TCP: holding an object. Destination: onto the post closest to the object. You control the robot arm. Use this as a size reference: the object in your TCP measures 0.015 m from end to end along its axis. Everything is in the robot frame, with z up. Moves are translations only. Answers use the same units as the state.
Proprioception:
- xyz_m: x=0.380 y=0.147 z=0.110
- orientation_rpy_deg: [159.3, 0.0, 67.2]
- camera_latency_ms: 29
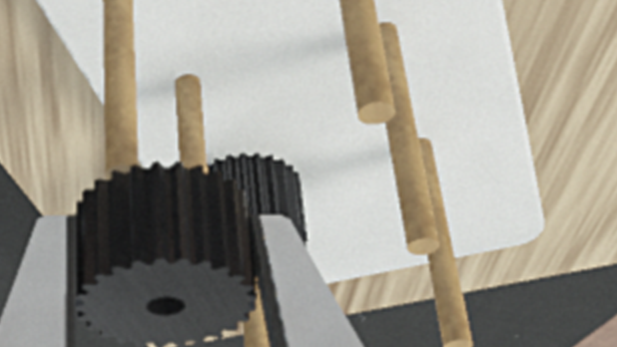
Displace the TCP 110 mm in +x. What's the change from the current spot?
x=0.110 y=0.000 z=0.000

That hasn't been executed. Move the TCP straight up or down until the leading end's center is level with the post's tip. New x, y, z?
x=0.380 y=0.147 z=0.101
